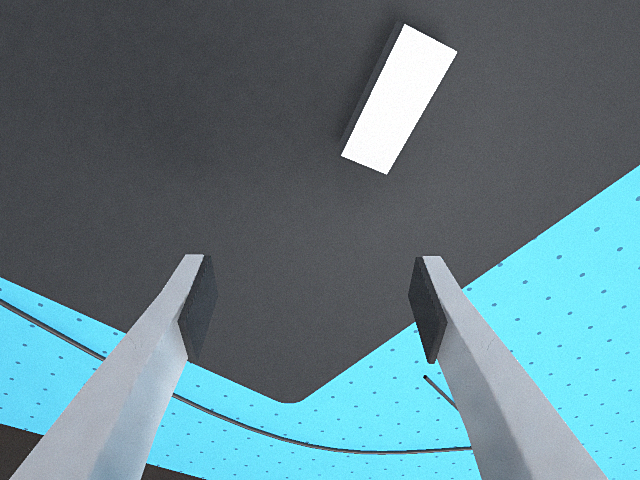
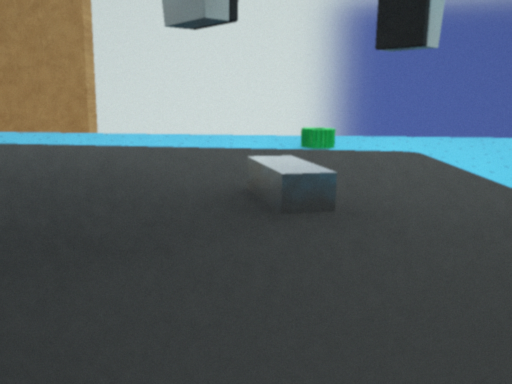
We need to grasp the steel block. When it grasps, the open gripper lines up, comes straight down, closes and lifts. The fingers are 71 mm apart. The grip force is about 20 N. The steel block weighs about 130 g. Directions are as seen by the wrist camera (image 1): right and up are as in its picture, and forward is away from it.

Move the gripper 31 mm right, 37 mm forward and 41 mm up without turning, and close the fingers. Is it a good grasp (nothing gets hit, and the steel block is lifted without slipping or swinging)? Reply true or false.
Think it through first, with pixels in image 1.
Open fingertips: (306, 178) and (458, 179)
Their height above the table: 5 mm
Way in: clear.
The fingers overlap it by 10 mm from their tips.
They only catch its edge, so the first finger pushes it aside.
Answer: false
